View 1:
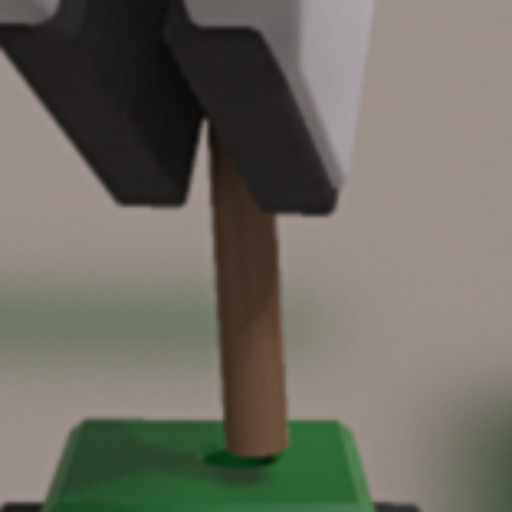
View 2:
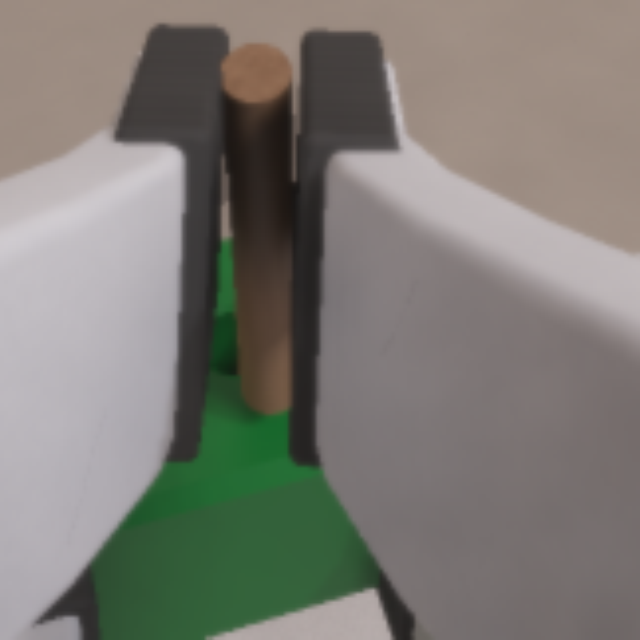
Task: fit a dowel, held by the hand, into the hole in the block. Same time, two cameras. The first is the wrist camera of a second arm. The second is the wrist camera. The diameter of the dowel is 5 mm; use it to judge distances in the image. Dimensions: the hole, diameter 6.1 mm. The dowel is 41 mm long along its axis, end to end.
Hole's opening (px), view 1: [240, 454]
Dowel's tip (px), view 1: [256, 444]
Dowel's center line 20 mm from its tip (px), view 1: [242, 192]
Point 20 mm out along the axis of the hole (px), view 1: [241, 215]
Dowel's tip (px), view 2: [270, 384]
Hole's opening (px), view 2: [236, 339]
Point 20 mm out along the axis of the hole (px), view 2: [239, 192]
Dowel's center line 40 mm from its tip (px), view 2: [256, 80]
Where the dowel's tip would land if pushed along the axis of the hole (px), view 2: [270, 405]
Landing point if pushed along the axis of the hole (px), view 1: [256, 482]
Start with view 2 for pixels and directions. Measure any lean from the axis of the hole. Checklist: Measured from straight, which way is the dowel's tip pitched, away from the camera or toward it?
The tip is pitched 3° away from the camera.
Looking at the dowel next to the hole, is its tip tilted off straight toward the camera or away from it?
Its tip is tilted off away from the camera.
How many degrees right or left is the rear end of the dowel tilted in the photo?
3° left.
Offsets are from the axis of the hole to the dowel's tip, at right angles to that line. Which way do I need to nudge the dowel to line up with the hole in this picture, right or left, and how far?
Left, 3 mm
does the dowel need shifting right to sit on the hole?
no
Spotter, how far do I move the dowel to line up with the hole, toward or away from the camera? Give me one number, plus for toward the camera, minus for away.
-6 mm
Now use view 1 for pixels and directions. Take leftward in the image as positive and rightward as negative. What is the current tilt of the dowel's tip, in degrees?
-4°
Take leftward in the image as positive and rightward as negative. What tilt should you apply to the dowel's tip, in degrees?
4°
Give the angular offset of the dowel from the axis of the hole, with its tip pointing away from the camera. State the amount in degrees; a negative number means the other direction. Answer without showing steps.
+2
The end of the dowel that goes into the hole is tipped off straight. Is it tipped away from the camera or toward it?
away
